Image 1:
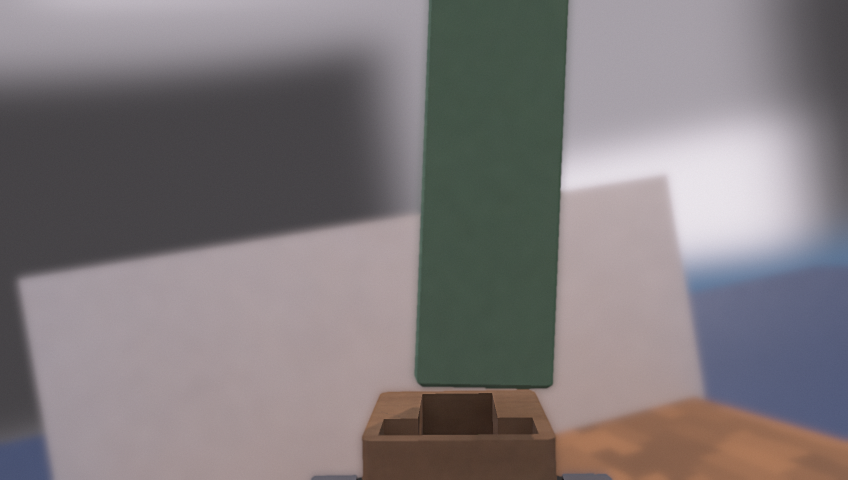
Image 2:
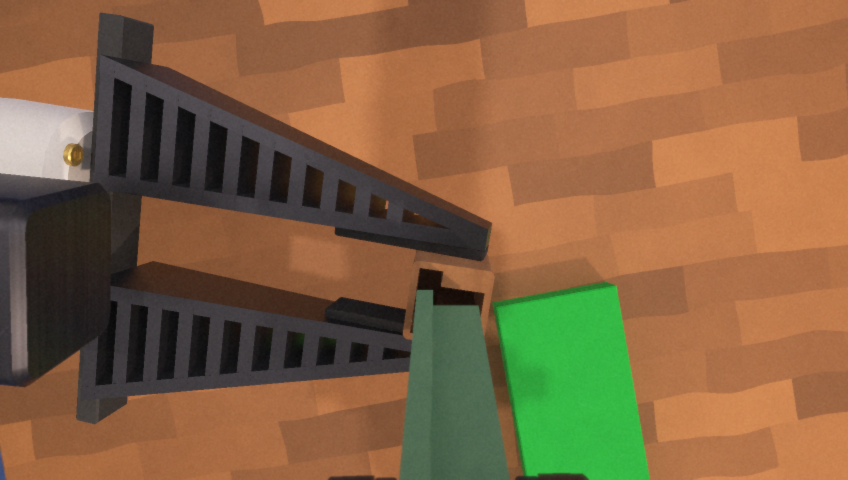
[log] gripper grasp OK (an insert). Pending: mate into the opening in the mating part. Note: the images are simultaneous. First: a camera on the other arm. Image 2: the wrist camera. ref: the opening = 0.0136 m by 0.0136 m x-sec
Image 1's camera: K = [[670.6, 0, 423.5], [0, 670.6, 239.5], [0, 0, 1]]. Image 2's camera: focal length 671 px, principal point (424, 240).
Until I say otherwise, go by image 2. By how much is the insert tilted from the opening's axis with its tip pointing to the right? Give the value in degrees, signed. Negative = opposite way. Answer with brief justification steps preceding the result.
Tip at (447, 318)
50 mm back along its center line: (453, 460)
If it were straight, that would be at (448, 436)
The difference has a component of 5.5 px to the right
At about 8.2 px/mm, that's 5.5 / 8.2 = 0.7 mm
Its rear end leans asin(0.7 / 50) = 1° that way, so its tip points to the left
Final answer: -1

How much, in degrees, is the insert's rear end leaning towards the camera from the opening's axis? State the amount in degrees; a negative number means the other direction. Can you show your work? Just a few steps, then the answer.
If it were straight, the insert would be seen about 17° from end-on
It's seen about 20° from end-on
Its rear end leans 20 - 17 = 3° further from the camera, so its tip points nearer to the camera
Final answer: -3

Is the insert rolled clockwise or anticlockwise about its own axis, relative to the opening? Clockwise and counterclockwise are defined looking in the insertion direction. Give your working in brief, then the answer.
Across its tip, its midline runs from (419, 318) to (475, 318)
Matched to the opening, that would run from (419, 314) to (475, 322)
So it's rolled about 8° anticlockwise
Final answer: Anticlockwise

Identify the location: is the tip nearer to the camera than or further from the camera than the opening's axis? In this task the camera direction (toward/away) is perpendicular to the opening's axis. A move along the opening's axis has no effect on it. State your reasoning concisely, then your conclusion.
Image 2: tip at (447, 318), opening at (448, 305)
Image 1: tip at (473, 375), opening at (457, 412)
Let g be the gap along the axis, d the offset away from image 2's camera, and s the offset to the right in image 2
s ≈ -0.1 mm
In image 2 it looks 2.4 mm out along the axis: 0.27 g + 0.96 d = 2.4
In image 1 it looks 3.3 mm out along the axis: 0.96 g + 0.04 d + 0.27 s = 3.3
Solving: g = 3.4 mm, d = 1.5 mm
Final answer: Further
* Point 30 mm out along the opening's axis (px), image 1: (450, 92)
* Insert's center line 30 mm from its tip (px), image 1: (486, 56)
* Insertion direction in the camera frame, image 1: [0.02, 1.00, 0.03]
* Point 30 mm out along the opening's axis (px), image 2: (448, 357)
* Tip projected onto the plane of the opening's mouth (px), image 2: (447, 313)
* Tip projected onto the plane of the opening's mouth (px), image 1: (474, 411)

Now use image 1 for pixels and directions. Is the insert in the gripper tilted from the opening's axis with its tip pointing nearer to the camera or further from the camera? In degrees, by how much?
Nearer, 1°

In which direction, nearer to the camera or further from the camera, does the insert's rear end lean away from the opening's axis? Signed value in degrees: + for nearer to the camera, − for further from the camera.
-1
